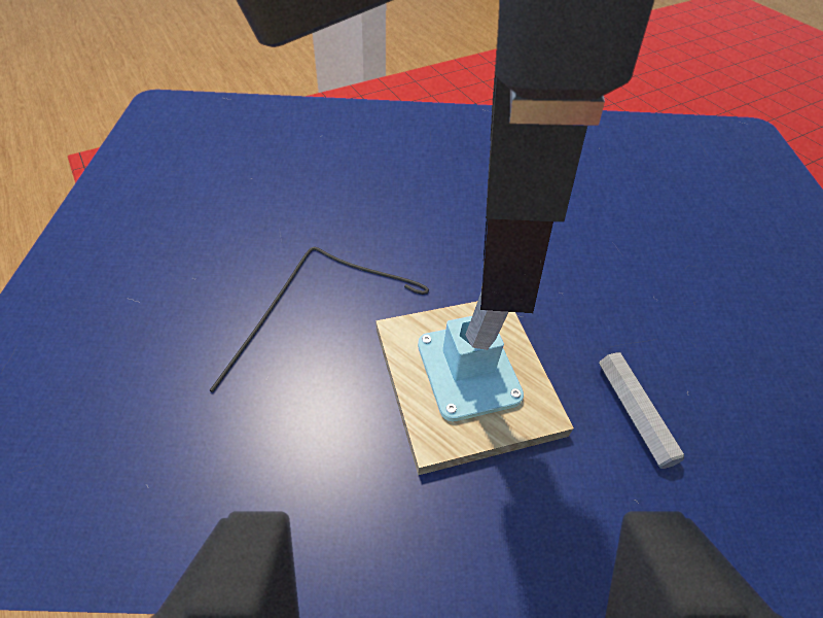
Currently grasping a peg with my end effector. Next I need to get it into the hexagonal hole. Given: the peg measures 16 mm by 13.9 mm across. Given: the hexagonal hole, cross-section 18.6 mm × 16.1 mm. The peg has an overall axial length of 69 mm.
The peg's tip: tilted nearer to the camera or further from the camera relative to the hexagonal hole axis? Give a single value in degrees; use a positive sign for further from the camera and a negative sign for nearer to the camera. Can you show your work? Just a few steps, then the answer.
If it were straight, the peg would be seen about 37° from end-on
It's seen about 33° from end-on
Its top leans 37 - 33 = 4° nearer to the camera, so its tip points further from the camera
=> 4
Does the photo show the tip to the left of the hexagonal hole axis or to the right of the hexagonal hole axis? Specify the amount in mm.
3.2 mm right
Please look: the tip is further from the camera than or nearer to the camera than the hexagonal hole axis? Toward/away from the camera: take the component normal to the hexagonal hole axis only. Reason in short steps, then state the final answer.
Tip at (480, 338), hexagonal hole at (475, 332)
Gap along the axis ≈ 9.8 mm
Pushed straight in, it lands at (477, 349)
Its miss has a component of 15.3 px nearer to the camera
Scale that way ≈ 1.49 px/mm
Offset = 15.3 / 1.49 = 10.3 mm
=> nearer
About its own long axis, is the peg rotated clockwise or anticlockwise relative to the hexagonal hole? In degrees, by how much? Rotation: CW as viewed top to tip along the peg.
23° clockwise
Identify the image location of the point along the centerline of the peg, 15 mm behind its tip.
(486, 323)
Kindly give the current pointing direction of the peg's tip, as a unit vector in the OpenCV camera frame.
[-0.10, 0.55, 0.83]
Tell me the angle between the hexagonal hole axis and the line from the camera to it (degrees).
37
